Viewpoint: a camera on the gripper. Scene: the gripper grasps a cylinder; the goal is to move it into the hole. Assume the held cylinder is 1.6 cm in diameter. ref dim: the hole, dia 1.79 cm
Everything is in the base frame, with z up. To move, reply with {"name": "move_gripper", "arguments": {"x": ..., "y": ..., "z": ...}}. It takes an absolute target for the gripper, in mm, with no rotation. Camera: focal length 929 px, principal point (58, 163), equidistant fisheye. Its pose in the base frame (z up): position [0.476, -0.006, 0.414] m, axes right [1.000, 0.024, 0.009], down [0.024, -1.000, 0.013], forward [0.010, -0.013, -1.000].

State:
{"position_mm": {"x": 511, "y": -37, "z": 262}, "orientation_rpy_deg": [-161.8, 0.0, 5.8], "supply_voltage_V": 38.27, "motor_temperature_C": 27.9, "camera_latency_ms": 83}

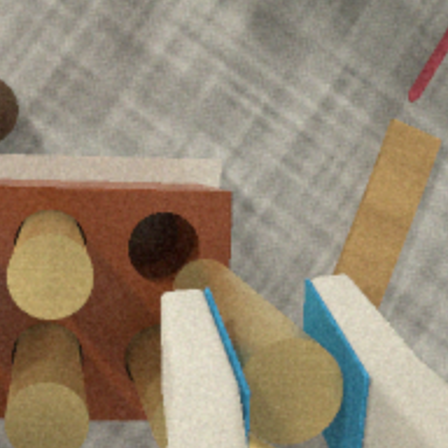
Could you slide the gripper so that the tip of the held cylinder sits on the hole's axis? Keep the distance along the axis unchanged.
{"name": "move_gripper", "arguments": {"x": 501, "y": -27, "z": 262}}
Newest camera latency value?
83 ms
